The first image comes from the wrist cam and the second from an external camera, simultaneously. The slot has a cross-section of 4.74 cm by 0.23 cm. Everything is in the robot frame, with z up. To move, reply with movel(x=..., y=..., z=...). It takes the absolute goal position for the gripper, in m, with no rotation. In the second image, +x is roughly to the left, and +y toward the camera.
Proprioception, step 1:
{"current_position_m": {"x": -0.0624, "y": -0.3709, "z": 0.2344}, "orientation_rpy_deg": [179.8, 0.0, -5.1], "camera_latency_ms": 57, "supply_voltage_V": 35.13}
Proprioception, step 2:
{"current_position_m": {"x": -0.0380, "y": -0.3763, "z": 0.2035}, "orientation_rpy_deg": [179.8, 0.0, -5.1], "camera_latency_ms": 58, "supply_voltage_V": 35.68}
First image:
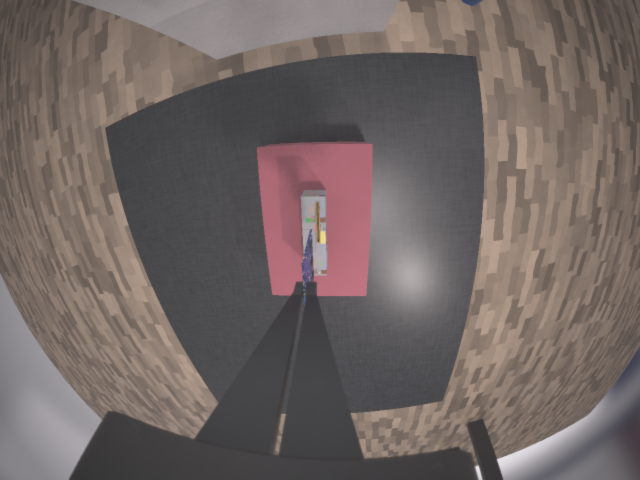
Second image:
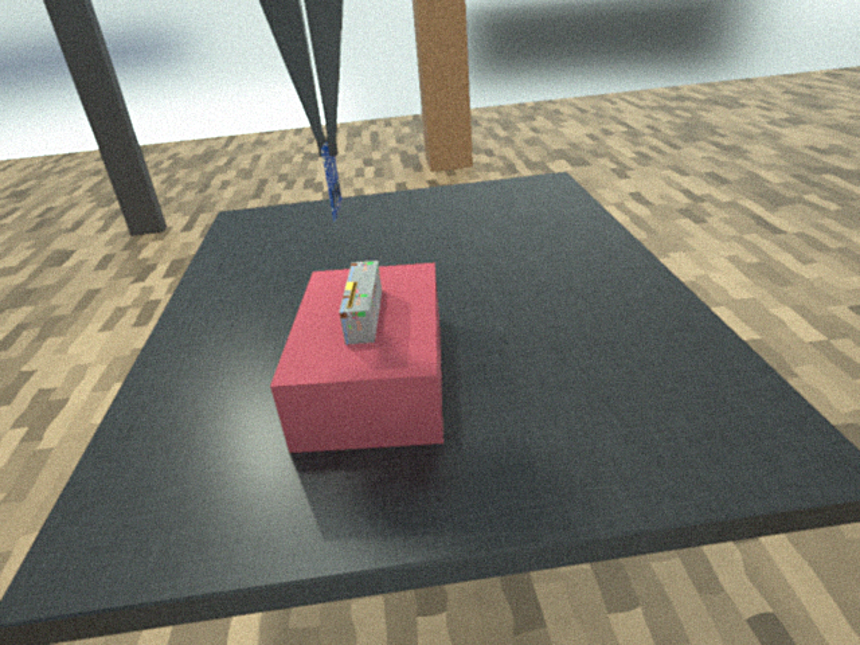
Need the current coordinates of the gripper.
{"x": -0.0380, "y": -0.3763, "z": 0.2035}
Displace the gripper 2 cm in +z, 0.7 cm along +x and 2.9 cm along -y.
movel(x=-0.0310, y=-0.4053, z=0.2235)
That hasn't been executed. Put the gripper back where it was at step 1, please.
movel(x=-0.0624, y=-0.3709, z=0.2344)
